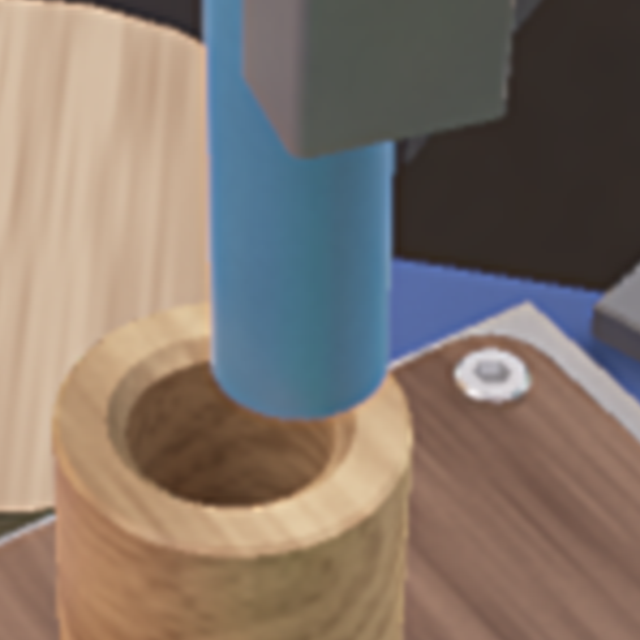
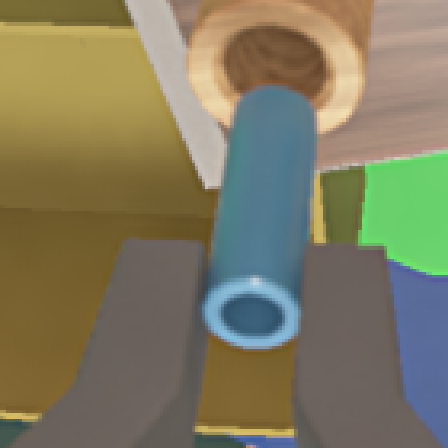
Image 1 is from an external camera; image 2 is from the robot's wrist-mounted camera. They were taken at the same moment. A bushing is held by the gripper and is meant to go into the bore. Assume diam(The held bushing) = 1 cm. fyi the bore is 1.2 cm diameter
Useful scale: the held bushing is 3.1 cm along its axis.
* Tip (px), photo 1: (299, 360)
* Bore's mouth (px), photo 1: (230, 419)
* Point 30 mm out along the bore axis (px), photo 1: (232, 7)
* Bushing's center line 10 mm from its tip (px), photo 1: (299, 224)
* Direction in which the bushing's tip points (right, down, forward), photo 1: [0.10, 0.82, 0.57]
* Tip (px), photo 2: (274, 120)
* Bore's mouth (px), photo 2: (274, 74)
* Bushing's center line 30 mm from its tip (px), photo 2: (252, 311)
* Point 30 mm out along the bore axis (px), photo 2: (236, 258)
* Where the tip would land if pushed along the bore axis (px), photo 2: (278, 103)
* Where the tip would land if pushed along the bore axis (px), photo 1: (298, 400)
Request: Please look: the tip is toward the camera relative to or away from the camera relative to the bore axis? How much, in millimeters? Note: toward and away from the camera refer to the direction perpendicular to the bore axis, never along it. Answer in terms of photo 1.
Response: Away, 2 mm
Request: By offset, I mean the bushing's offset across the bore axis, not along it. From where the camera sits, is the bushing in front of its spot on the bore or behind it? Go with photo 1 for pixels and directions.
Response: behind
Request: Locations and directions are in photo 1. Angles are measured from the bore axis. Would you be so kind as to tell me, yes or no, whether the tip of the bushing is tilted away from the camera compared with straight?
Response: No
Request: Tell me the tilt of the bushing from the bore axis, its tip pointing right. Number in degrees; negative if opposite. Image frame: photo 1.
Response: +1
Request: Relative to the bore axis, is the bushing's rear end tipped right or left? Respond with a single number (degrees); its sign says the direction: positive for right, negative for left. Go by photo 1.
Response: -1
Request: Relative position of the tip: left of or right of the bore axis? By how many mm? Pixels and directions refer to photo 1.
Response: Right, 4 mm
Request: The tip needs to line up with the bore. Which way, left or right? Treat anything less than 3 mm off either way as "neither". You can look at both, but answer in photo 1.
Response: Left
